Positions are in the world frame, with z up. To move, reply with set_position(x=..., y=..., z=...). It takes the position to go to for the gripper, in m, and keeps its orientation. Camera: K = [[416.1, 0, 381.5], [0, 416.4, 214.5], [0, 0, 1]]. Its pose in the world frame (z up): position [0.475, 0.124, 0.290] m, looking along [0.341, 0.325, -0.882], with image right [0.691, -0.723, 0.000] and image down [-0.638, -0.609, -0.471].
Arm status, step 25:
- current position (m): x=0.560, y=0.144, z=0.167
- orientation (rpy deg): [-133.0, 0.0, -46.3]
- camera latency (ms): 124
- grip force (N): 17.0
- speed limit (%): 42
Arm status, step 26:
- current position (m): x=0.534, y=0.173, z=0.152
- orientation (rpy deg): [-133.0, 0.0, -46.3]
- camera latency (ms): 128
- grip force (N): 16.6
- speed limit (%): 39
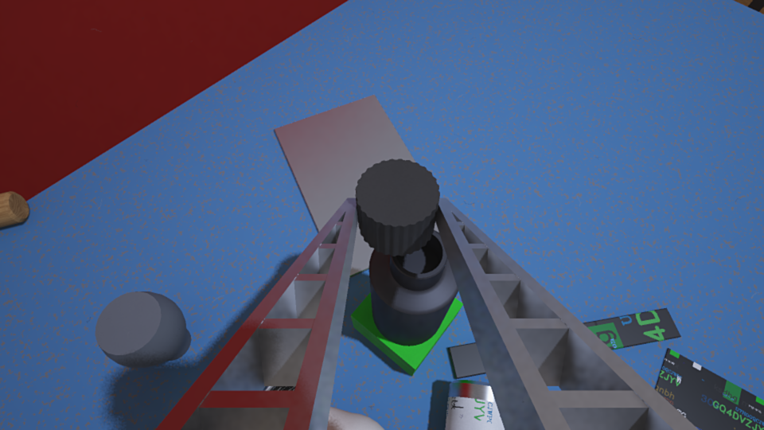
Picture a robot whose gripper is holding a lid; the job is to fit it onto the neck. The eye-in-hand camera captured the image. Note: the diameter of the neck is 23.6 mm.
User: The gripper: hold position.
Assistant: set_position(x=0.534, y=0.173, z=0.152)

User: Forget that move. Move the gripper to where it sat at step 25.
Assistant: set_position(x=0.560, y=0.144, z=0.167)
